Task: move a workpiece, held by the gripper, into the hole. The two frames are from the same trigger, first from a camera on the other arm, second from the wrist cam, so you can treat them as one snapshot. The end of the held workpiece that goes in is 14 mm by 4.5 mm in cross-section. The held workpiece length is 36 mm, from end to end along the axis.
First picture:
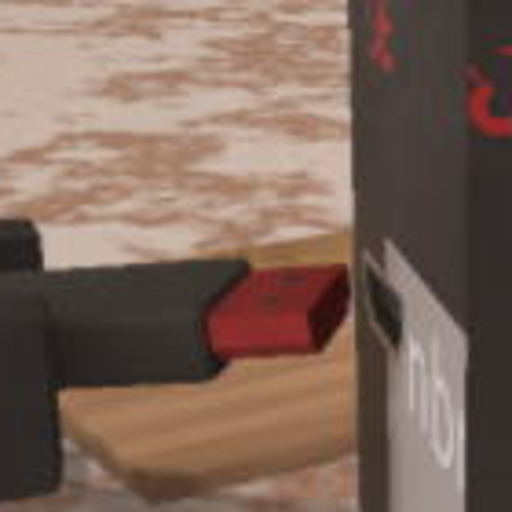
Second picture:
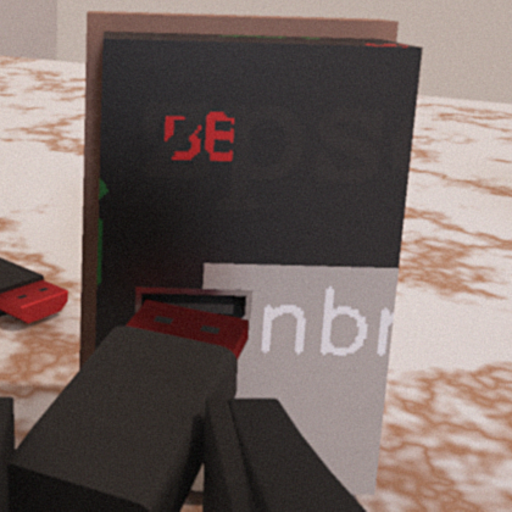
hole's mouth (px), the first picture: (383, 308)
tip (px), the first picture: (332, 311)
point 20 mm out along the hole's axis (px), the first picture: (150, 326)
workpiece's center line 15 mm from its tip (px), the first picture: (167, 321)
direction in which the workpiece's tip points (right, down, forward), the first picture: [0.99, -0.04, -0.16]
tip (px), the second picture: (196, 323)
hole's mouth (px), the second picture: (193, 310)
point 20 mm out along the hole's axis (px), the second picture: (212, 383)
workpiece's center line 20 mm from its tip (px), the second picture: (139, 412)
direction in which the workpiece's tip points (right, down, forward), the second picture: [0.41, -0.29, 0.87]
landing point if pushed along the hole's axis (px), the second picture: (193, 310)
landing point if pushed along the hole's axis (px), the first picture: (383, 307)
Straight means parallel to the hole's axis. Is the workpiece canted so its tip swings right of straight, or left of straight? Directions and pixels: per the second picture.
Right
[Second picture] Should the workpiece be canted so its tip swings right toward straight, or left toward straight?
Left
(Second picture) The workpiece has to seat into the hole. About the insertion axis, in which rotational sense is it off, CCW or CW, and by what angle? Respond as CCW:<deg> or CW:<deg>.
CCW:2
